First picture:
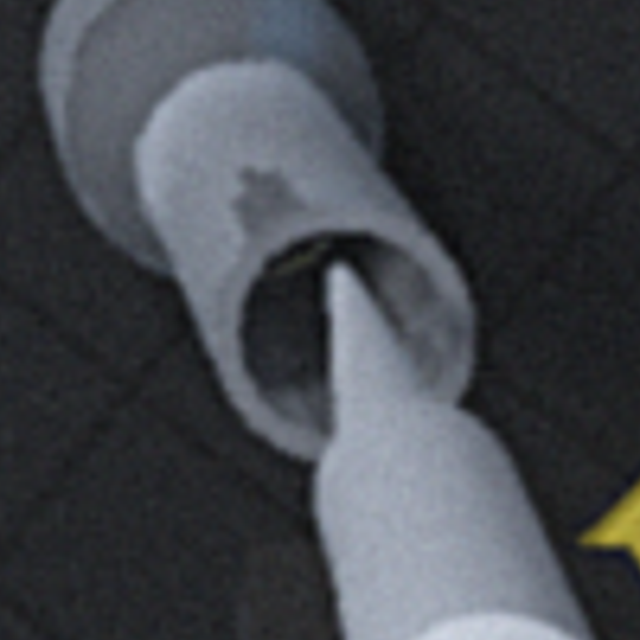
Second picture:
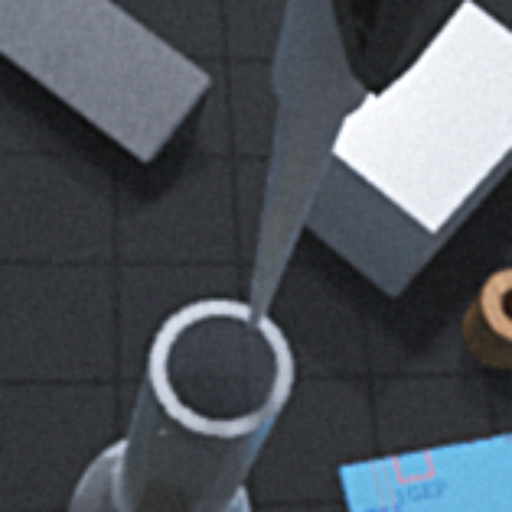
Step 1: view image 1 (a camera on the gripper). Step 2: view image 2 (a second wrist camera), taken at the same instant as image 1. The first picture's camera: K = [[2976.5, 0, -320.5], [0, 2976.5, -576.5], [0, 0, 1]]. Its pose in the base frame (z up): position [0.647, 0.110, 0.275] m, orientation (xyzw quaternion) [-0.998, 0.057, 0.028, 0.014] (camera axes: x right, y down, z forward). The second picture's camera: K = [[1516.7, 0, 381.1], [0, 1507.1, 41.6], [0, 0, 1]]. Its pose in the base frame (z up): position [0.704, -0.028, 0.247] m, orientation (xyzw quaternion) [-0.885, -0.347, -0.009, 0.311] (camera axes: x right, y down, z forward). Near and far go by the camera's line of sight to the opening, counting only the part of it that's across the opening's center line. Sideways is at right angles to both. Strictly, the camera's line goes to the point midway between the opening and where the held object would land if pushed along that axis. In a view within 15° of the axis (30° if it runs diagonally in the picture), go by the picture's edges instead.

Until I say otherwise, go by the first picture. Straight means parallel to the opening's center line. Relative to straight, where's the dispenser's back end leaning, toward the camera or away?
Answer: It's leaning toward the camera.
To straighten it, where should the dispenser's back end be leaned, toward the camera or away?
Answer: It should be leaned away from the camera.
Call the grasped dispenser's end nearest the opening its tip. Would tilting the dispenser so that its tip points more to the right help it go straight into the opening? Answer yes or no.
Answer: no
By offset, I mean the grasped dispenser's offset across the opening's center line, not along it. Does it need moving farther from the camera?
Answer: Yes.
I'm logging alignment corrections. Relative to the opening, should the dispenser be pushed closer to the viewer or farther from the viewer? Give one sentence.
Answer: It should be pushed farther from the viewer.
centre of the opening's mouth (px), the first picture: (343, 334)
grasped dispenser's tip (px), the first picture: (341, 277)
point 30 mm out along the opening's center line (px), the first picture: (423, 470)
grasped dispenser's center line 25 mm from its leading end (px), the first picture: (371, 365)
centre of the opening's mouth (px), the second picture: (222, 366)
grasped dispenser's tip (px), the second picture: (253, 324)
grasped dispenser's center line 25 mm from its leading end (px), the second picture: (281, 224)
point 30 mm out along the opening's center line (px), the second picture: (260, 271)
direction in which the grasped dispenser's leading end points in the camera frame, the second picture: [-0.20, 0.62, 0.76]
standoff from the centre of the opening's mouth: 4.8 mm
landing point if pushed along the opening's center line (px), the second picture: (247, 338)
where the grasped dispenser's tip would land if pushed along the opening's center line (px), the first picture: (330, 259)
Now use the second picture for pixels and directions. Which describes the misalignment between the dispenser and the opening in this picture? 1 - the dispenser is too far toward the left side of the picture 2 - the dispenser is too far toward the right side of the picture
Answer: 2
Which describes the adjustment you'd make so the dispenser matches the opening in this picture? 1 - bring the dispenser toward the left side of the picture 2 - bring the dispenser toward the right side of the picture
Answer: 1
